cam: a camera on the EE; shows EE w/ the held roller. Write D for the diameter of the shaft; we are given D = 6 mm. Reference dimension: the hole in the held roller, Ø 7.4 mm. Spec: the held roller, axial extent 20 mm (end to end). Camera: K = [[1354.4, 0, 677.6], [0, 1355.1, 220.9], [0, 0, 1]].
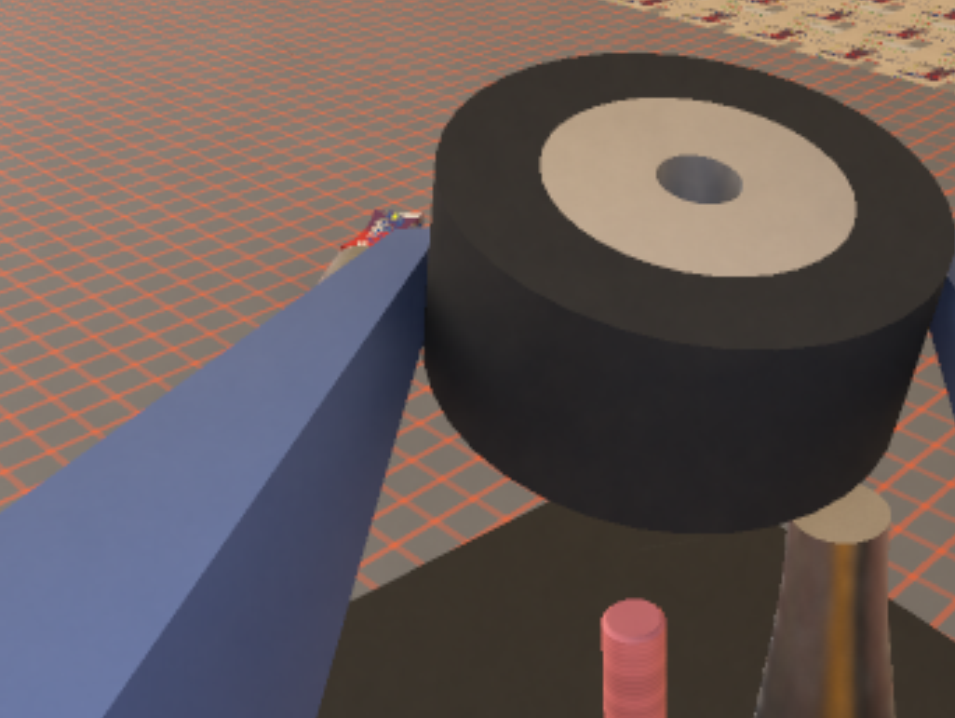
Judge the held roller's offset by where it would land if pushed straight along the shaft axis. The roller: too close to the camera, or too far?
Too far
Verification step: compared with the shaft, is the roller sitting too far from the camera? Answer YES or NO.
YES
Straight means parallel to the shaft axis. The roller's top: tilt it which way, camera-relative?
Away from the camera.
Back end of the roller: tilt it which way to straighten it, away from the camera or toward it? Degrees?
Away from the camera, 9°
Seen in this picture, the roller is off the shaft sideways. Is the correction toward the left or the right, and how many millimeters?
Toward the left, 3 mm
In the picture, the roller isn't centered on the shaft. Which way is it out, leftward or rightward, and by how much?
Rightward, 3 mm
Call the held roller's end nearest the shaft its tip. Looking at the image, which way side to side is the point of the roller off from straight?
Left
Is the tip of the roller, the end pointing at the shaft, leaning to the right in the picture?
No
